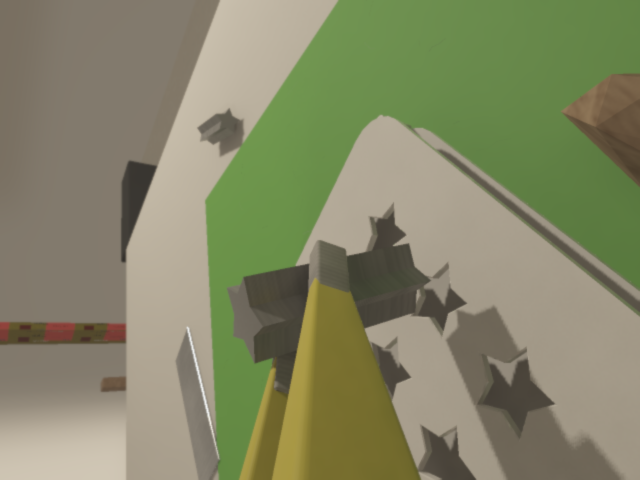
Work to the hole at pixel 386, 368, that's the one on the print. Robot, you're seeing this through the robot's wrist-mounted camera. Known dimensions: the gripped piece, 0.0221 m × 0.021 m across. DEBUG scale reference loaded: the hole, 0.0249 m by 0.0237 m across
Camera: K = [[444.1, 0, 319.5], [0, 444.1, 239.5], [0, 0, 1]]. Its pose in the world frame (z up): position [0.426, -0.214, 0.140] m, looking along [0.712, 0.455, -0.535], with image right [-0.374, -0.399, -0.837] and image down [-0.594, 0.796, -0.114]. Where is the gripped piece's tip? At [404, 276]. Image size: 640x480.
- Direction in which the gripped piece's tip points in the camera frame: [0.84, -0.15, 0.53]
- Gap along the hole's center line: 17.7 mm
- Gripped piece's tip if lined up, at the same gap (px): [349, 370]
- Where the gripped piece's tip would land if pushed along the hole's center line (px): [442, 280]
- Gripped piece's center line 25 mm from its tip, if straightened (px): [340, 270]

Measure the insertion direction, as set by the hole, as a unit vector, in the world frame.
[0.00, 0.00, -1.00]

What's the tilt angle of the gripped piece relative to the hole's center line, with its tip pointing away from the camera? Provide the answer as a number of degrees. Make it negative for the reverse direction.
-3

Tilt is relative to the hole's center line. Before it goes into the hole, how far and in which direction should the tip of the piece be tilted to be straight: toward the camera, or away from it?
3° away from the camera

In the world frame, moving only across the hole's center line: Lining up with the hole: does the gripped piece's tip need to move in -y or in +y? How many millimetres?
+y, 42.8 mm

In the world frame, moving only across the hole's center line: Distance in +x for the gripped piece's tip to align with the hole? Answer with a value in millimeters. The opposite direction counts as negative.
-1.8

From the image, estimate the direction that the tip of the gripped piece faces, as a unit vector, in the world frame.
[0.15, -0.21, -0.97]

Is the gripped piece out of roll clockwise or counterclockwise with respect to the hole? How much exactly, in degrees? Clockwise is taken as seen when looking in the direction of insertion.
Clockwise, 1 degree

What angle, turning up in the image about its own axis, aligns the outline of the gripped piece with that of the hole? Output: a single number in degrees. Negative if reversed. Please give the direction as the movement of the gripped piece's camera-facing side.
1

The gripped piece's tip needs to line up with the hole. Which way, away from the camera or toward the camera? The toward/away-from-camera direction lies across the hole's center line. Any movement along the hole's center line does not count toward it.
Away

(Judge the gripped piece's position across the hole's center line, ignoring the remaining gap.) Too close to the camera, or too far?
Too close.

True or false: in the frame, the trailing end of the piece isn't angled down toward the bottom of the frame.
False

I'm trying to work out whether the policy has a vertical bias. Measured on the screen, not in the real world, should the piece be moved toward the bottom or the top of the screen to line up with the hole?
Bottom

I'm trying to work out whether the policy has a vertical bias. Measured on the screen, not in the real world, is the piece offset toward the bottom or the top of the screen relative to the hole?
Top
